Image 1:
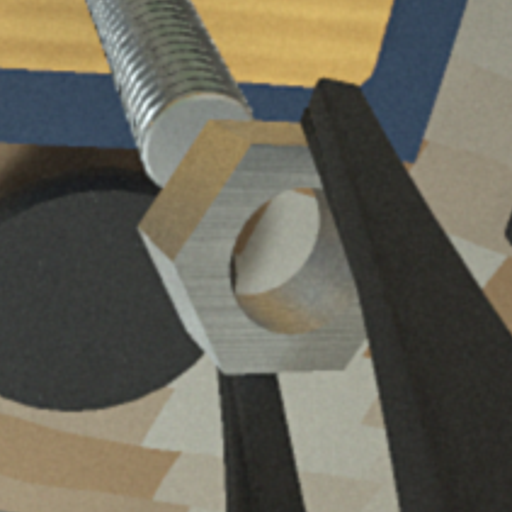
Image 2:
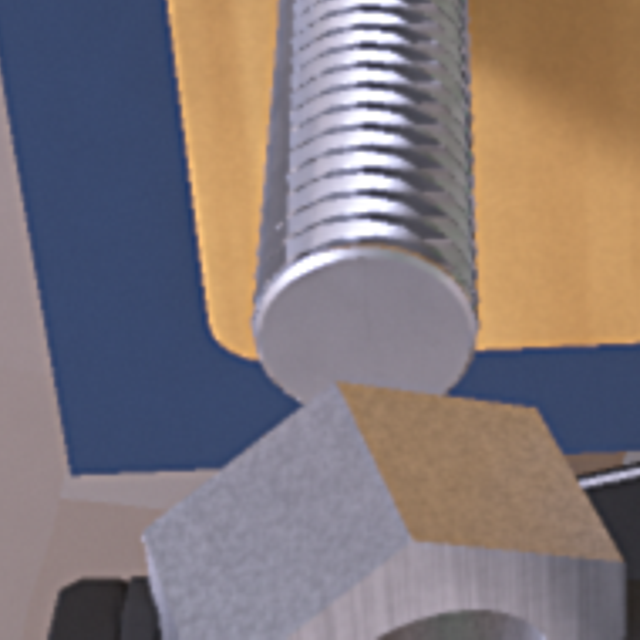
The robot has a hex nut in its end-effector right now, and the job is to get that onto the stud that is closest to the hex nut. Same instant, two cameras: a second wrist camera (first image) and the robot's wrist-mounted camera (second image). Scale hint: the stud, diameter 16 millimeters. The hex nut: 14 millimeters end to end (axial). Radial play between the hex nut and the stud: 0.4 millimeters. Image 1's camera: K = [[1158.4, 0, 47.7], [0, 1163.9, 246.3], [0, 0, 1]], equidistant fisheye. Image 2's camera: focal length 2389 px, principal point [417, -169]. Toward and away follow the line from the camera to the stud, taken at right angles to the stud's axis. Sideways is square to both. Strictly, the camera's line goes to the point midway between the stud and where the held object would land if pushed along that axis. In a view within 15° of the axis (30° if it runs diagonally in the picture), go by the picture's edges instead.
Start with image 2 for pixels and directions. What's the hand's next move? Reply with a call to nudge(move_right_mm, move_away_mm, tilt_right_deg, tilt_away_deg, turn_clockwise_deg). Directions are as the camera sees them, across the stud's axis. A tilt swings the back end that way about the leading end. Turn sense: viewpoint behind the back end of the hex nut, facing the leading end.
nudge(0.7, -3.1, -20, -1, 0)
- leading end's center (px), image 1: [255, 227]
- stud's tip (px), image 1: [201, 147]
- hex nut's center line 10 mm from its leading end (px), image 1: [288, 252]
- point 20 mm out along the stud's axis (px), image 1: [242, 240]
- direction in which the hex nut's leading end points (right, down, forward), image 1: [-0.20, -0.29, 0.93]
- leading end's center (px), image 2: [349, 547]
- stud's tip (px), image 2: [365, 339]
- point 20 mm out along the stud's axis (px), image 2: [360, 560]
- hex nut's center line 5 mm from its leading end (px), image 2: [376, 606]
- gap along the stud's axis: 1.60 cm
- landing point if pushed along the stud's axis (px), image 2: [354, 373]
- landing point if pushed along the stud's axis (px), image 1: [222, 154]
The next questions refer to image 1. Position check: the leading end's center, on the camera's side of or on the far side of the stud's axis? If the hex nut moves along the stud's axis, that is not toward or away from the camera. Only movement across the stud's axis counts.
far side
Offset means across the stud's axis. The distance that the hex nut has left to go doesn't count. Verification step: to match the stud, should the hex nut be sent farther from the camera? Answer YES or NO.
NO
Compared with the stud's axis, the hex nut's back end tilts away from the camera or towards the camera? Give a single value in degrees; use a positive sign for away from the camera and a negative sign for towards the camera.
-16
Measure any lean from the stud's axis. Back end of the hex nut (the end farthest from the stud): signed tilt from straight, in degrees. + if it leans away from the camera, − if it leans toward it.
-16°
